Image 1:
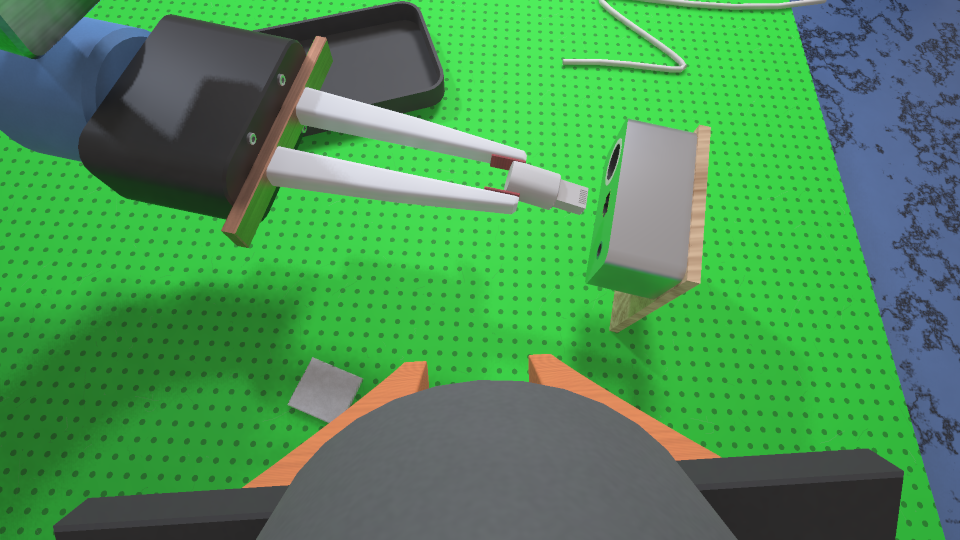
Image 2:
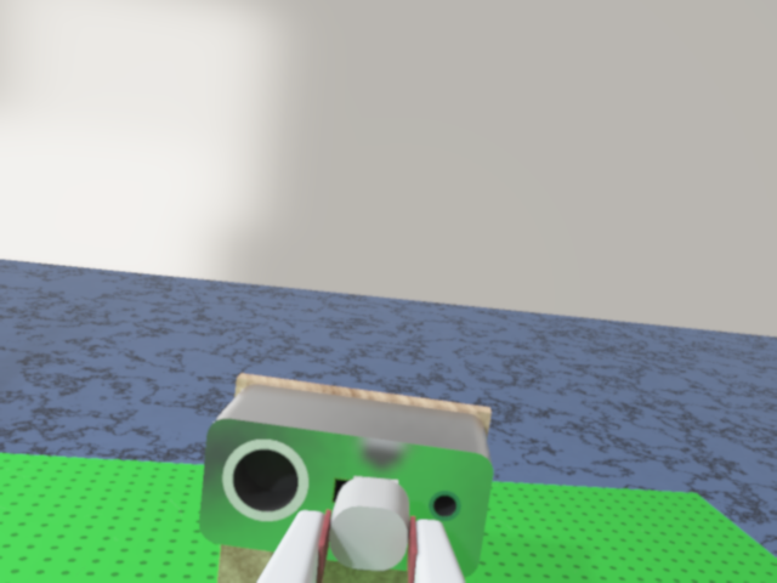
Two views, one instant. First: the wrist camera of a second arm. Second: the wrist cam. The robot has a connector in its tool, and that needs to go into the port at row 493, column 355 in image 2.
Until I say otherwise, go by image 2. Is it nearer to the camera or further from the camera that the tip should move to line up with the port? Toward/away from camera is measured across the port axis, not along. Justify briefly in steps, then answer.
Image 2: tip at [375, 490], port at [355, 493]
Image 1: tip at [584, 201], port at [606, 204]
Let g be the gap along the axis, d the offset away from image 2's camera, and s the offset to the right in image 2
s ≈ 5.3 mm
In image 2 it looks -1.9 mm out along the axis: 0.42 g + 0.91 d - 0.03 s = -1.9
In image 1 it looks 10.3 mm out along the axis: 0.98 g + 0.17 d - 0.09 s = 10.3
Solving: g = 12.3 mm, d = -7.6 mm
Answer: further

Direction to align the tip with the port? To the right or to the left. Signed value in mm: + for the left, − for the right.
5.3

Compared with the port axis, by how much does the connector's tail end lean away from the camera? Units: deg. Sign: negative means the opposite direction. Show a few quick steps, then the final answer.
If it were straight, the connector would be seen about 24° from end-on
It's seen about 15° from end-on
Its tail end leans 24 - 15 = 9° nearer to the camera, so its tip points further from the camera
Answer: -9
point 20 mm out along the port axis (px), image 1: [567, 195]
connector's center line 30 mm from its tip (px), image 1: [525, 183]
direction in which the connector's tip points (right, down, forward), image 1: [0.96, 0.27, 0.11]
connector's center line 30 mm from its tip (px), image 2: [370, 525]
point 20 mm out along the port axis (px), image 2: [346, 526]
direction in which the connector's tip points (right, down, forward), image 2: [0.00, 0.00, 1.00]
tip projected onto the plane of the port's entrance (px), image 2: [378, 472]
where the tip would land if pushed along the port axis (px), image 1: [609, 207]
